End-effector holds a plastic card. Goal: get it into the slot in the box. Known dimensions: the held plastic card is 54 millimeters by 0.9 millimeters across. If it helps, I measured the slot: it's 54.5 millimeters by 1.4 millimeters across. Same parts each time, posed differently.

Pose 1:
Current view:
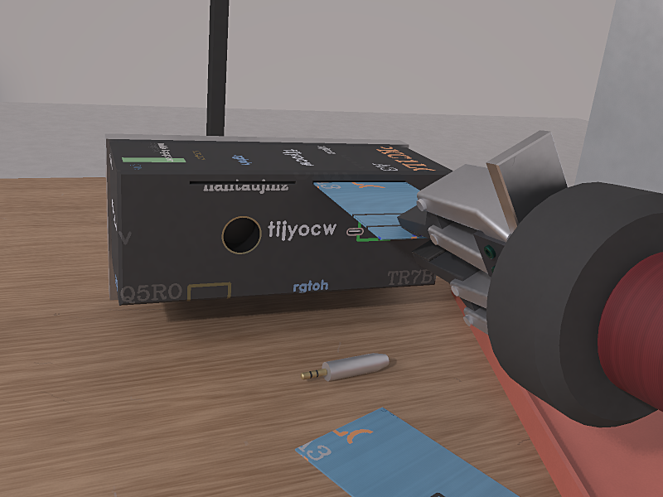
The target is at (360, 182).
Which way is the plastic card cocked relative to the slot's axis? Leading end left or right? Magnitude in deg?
0°
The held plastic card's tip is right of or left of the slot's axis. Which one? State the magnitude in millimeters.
0.2 mm left
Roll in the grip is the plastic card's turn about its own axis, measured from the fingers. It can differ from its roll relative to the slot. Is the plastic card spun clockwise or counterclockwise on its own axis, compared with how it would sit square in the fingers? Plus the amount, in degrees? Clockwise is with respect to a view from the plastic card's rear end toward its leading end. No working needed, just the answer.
29° clockwise
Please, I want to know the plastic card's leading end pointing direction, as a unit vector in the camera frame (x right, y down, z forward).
[-0.35, -0.35, 0.87]
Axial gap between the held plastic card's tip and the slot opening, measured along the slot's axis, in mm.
0.9 mm

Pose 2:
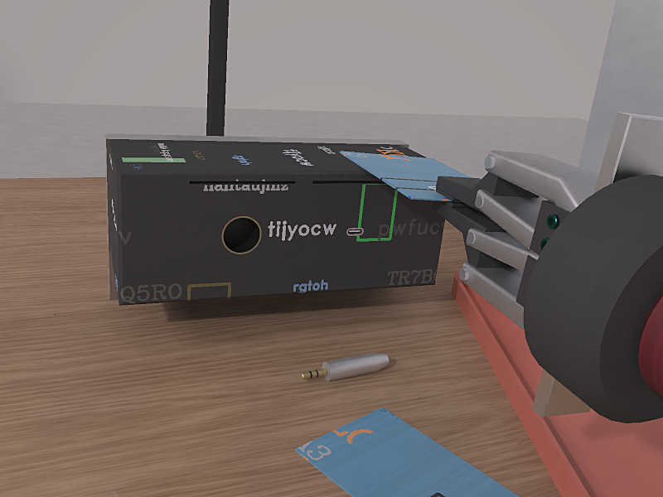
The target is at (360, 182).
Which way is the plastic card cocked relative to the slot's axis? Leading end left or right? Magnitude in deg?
1° right
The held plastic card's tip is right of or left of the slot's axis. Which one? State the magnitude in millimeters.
12.2 mm right
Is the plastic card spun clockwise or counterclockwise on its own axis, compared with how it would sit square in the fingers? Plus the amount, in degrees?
0°
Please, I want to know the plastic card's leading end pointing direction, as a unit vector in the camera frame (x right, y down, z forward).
[-0.32, -0.35, 0.88]
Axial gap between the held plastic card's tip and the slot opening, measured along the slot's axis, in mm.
6.6 mm

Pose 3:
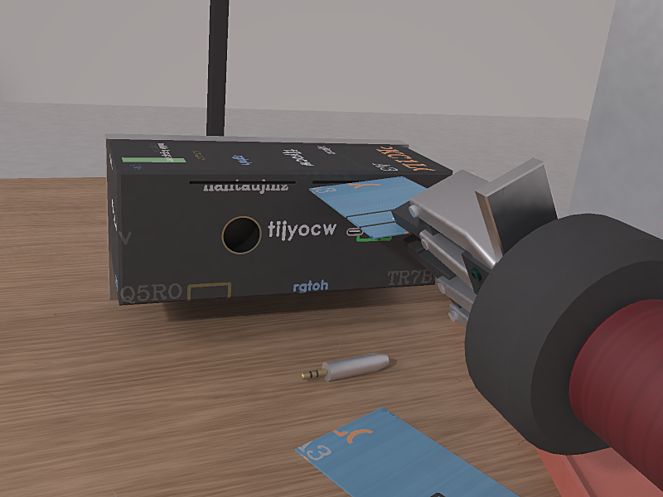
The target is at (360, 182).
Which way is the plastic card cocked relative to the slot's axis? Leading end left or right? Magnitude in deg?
0°
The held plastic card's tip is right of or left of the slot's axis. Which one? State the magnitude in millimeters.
2.5 mm left
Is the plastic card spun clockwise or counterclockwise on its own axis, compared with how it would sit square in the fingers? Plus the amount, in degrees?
22° clockwise
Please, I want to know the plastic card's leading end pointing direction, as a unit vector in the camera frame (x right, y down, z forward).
[-0.34, -0.31, 0.89]
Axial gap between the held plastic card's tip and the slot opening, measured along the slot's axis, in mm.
0.6 mm

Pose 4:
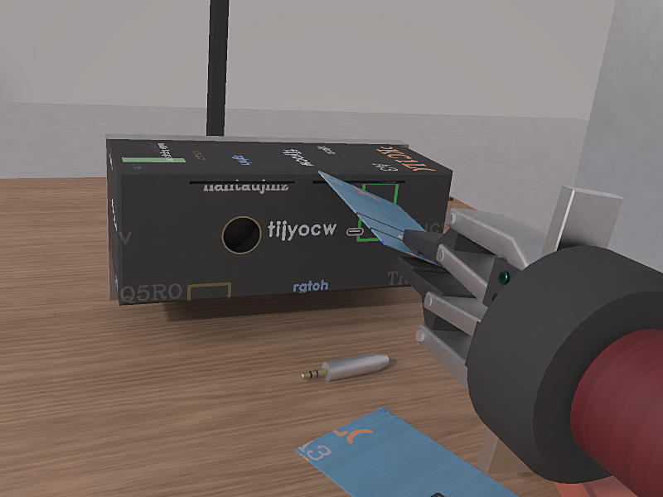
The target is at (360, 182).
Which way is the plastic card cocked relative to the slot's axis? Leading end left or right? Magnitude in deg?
1° right
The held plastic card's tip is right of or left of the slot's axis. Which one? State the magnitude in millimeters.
1.0 mm left
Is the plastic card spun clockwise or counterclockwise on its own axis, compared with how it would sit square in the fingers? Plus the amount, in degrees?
14° clockwise
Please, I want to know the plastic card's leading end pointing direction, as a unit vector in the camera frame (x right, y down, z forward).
[-0.33, -0.44, 0.83]
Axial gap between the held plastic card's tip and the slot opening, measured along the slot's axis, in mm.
1.1 mm

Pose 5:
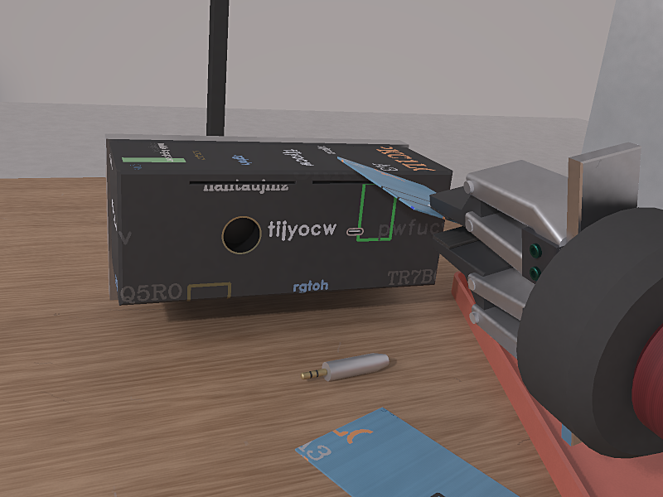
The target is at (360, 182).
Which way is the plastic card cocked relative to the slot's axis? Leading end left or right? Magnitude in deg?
0°
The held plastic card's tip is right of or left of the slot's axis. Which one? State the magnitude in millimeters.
7.2 mm right
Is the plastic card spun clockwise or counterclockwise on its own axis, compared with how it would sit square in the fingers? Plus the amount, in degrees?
30° clockwise
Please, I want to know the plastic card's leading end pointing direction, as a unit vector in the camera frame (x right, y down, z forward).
[-0.35, -0.36, 0.87]
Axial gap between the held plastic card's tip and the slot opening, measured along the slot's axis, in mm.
11.2 mm

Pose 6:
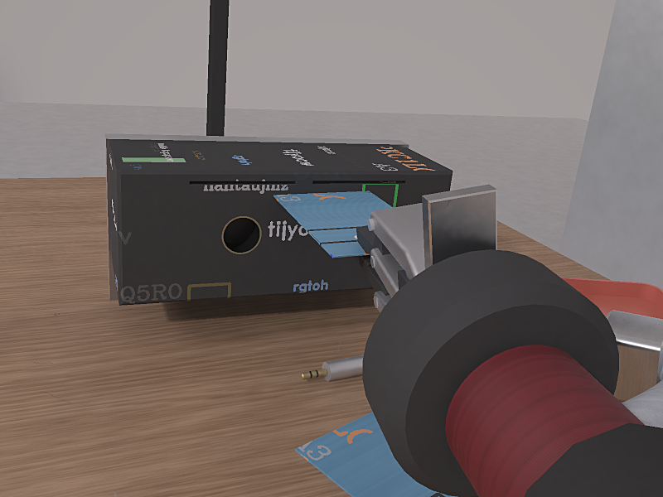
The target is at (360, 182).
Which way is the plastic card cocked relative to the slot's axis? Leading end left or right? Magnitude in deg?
1° left
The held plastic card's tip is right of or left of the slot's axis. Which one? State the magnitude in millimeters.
21.9 mm left
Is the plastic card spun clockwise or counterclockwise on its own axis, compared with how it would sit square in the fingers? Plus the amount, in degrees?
10° clockwise
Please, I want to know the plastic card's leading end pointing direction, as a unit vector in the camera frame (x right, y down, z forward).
[-0.35, -0.36, 0.86]
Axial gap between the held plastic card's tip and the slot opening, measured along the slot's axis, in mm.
0.4 mm

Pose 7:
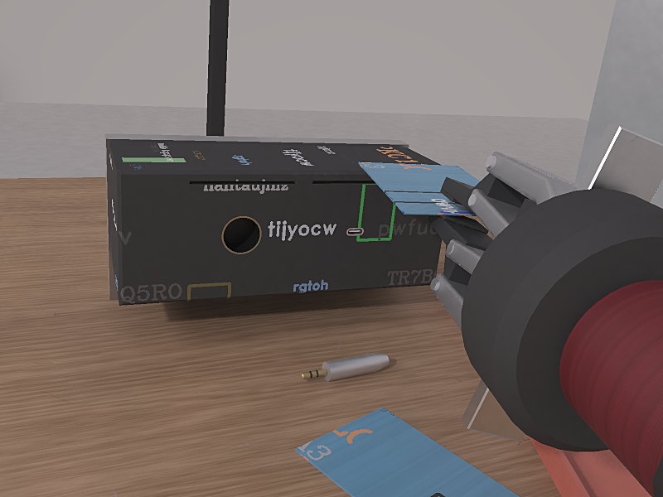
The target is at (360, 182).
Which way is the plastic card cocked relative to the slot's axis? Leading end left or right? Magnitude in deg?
10° right
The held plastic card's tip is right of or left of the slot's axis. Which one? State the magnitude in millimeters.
20.9 mm right
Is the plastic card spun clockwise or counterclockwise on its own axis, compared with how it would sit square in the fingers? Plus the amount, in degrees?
17° counterclockwise
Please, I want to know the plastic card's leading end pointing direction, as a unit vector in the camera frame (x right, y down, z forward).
[-0.18, -0.35, 0.92]
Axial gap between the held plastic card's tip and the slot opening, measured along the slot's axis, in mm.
14.5 mm

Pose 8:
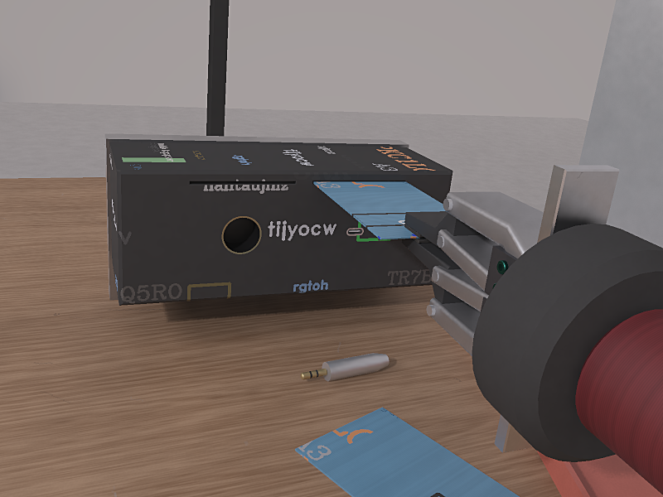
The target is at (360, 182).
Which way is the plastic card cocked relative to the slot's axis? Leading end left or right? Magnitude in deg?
0°
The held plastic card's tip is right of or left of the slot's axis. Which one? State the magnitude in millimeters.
0.0 mm
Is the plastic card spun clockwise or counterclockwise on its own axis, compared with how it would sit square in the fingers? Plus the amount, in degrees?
0°
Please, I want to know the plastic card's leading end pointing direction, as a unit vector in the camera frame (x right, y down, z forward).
[-0.35, -0.36, 0.87]
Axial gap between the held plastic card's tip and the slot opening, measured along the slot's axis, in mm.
0.1 mm
